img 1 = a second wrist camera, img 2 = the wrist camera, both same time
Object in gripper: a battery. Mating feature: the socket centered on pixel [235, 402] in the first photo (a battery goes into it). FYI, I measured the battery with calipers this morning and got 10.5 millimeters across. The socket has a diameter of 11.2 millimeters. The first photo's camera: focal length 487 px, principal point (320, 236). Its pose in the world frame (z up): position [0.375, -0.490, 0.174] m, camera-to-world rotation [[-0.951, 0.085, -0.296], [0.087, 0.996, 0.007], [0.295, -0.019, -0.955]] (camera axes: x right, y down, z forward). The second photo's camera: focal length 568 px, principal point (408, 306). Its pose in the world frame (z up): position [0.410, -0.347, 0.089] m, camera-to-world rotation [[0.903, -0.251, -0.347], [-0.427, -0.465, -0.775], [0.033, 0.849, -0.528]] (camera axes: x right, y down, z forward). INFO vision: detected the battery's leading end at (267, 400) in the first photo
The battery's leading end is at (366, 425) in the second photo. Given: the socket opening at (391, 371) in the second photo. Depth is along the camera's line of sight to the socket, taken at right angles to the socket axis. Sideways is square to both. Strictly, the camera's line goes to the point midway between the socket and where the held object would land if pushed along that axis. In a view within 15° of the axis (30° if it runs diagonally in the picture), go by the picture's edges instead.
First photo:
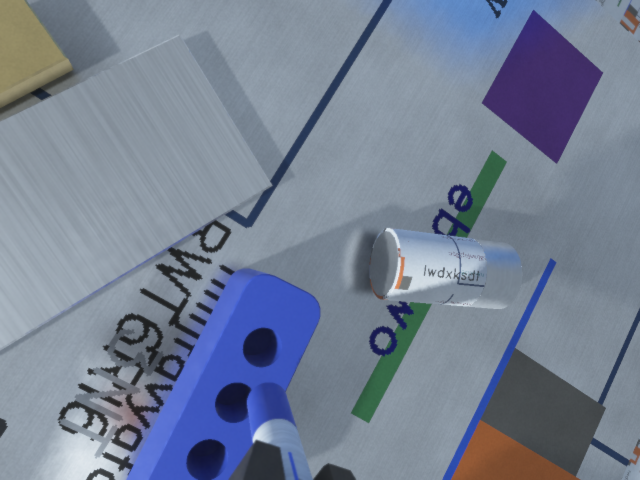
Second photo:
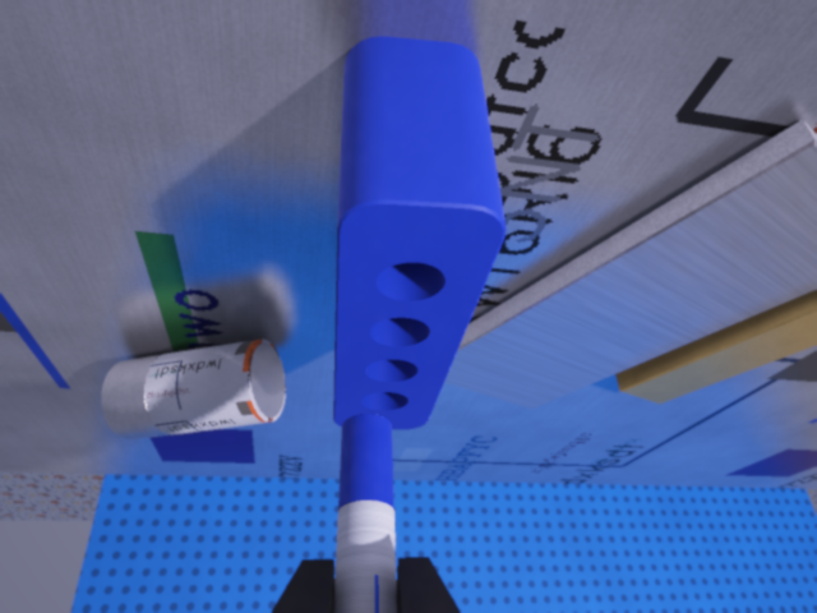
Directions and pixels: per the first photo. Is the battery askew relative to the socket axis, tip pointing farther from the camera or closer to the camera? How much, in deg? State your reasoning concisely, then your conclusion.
Tip at (267, 400)
20 mm back along its center line: (276, 443)
If it were straight, that would be at (284, 427)
The difference has a component of 10.8 px farther from the camera
At about 4.28 px/mm, that's 10.8 / 4.28 = 2.5 mm
Its back end leans asin(2.5 / 20) = 7° that way, so its tip points closer to the camera
Answer: 7° closer
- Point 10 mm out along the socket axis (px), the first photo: (240, 414)
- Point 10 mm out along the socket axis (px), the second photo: (392, 416)
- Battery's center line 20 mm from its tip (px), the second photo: (366, 519)
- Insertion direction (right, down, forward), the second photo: [-0.03, -0.85, 0.53]
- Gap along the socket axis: 10.0 mm
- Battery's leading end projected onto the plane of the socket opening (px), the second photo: (367, 382)
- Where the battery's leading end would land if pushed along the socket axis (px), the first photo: (260, 389)
